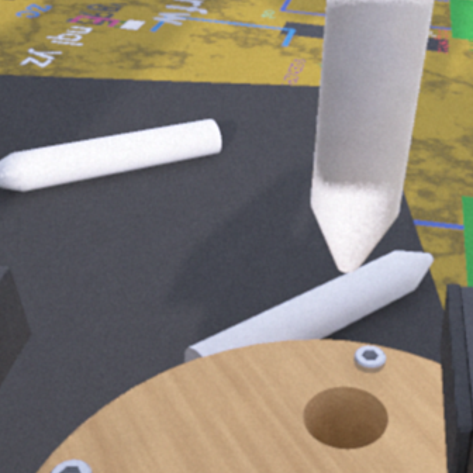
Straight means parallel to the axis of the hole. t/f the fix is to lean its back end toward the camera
false
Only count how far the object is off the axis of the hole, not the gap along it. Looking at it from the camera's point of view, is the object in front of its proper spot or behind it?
behind
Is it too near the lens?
No
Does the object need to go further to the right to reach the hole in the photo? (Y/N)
Y
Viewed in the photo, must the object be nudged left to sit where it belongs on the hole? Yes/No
No
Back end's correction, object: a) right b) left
b
